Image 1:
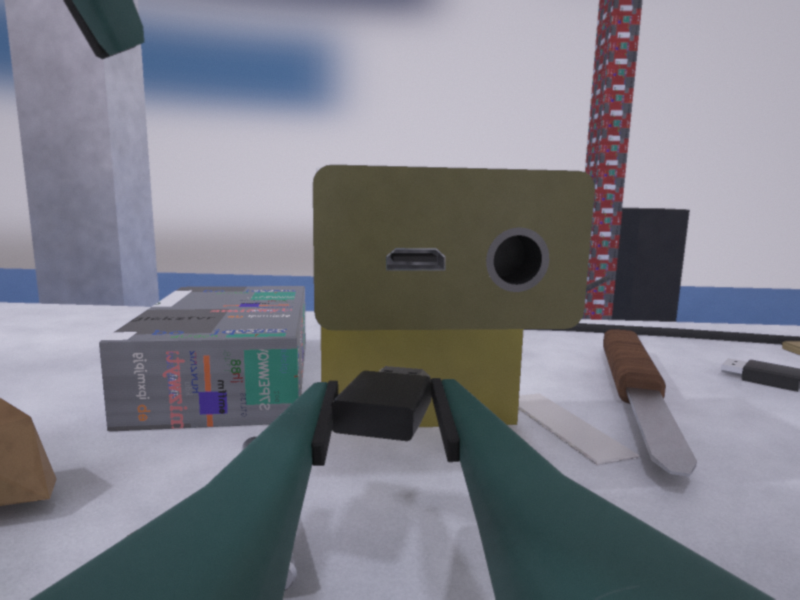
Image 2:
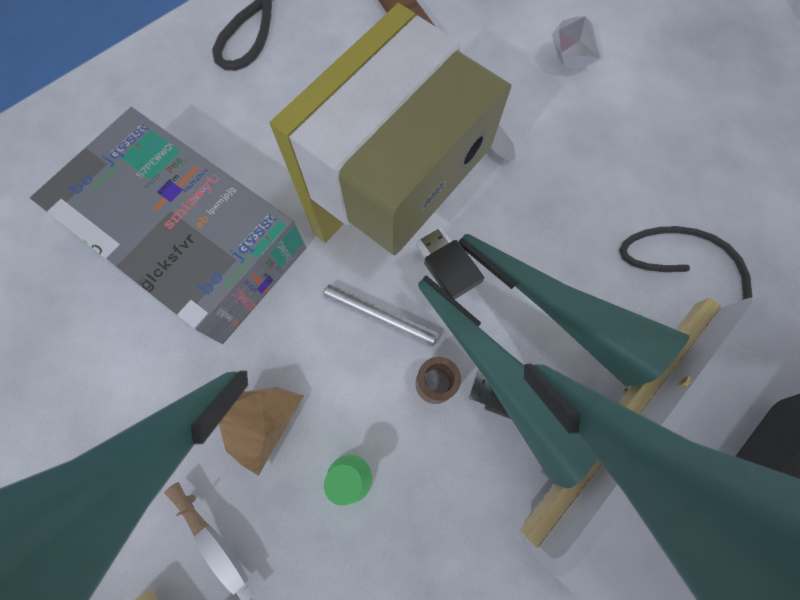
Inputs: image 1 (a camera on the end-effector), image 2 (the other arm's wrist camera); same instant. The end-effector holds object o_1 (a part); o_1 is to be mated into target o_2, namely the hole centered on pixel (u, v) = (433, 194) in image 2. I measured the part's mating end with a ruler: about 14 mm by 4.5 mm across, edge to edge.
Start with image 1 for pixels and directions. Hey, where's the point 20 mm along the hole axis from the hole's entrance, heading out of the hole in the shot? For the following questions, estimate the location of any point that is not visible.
(428, 270)
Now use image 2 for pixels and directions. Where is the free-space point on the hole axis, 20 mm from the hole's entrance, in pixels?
(475, 224)
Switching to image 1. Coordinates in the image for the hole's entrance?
(415, 259)
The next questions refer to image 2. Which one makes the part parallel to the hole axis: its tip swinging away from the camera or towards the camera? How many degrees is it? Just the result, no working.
towards, 10 degrees
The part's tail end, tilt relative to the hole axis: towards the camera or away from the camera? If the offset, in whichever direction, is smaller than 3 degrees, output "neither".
towards
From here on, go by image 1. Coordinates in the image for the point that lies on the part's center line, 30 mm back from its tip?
(372, 419)
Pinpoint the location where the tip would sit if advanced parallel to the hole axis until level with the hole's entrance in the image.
(402, 372)
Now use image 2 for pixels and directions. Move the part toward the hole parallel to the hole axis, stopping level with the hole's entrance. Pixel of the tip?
(424, 232)
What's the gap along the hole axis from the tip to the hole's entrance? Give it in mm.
2.3 mm
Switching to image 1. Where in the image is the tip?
(403, 375)
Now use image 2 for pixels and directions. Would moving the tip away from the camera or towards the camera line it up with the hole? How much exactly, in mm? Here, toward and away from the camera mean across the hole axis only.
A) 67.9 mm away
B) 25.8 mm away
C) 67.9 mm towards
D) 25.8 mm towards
D
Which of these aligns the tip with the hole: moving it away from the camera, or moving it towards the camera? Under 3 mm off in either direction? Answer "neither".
towards
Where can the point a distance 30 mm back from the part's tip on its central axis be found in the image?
(466, 288)
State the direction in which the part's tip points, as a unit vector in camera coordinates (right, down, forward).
[-0.54, -0.80, 0.27]
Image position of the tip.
(428, 235)
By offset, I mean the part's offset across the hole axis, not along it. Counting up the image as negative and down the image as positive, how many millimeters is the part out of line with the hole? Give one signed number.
+15.0 mm
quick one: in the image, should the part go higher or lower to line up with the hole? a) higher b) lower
a
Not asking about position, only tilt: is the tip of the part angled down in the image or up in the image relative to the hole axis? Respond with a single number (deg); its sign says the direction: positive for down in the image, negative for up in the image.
-16
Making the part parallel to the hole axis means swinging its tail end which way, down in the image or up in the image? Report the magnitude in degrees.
up, 16 degrees
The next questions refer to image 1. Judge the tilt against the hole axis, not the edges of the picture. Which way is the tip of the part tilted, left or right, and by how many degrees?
Right, 19 degrees
